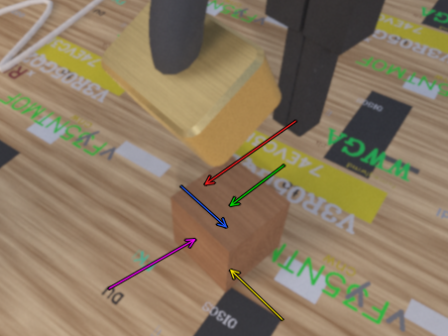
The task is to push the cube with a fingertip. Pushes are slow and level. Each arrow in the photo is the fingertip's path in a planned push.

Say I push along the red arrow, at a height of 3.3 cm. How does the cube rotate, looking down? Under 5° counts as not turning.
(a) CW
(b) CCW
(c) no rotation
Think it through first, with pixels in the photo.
The push goes from (295, 121) to (205, 184).
In the photo, it goes mostly left.
The center of mass is at (228, 223). Projected to the push's height, it's at (229, 207).
The push's line passes above the center of mass.
Pushing left, above the center of mass, turns it counterclockwise.
Answer: b
